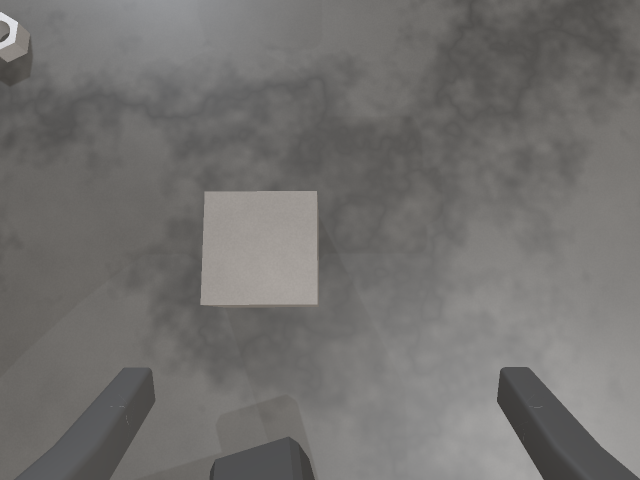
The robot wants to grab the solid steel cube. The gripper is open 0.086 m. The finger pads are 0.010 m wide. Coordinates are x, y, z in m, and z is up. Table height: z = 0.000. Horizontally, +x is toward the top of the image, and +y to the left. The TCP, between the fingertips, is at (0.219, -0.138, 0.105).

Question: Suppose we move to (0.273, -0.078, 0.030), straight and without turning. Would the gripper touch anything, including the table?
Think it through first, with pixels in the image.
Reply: Path of the gripper's tip: (325, 385) to (185, 228)
Height above the table: 0.105 m to 0.030 m
After 0.086 m, a finger hits the solid steel cube at (316, 259).
Answer: Yes

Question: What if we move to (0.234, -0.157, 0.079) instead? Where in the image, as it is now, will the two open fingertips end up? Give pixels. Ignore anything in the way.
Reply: (248, 323) and (527, 323)

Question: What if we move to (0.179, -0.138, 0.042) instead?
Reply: (209, 474) and (442, 474)

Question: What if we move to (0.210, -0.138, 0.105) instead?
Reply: (151, 421) and (500, 421)

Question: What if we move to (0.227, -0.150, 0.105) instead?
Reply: (205, 351) and (546, 351)
